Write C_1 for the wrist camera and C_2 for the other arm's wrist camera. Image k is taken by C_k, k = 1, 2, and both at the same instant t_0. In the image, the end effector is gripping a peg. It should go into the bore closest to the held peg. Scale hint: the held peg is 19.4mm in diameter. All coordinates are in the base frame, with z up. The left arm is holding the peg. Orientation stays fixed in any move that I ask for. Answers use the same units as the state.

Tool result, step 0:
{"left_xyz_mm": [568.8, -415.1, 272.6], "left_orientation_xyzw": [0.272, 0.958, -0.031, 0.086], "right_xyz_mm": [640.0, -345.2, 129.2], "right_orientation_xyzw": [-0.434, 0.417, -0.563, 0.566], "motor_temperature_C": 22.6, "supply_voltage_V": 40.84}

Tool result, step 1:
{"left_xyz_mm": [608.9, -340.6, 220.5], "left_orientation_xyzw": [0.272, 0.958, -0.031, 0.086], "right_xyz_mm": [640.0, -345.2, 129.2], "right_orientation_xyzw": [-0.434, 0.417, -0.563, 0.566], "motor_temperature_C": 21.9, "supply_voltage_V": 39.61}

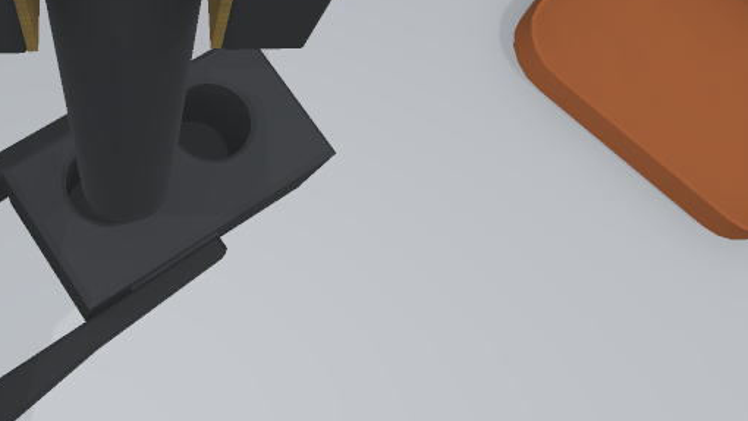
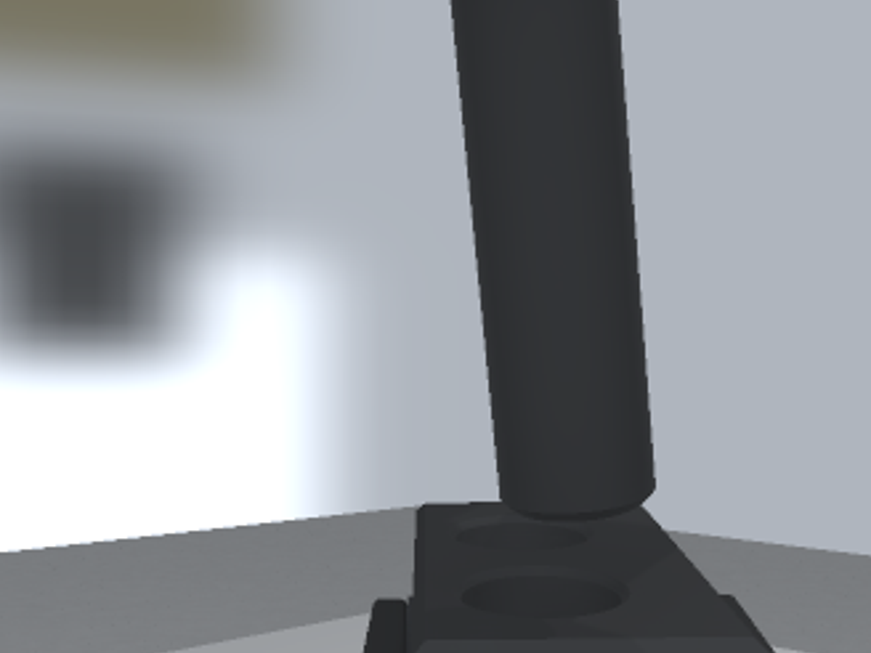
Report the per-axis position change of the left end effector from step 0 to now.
[40.1, 74.5, -52.1]
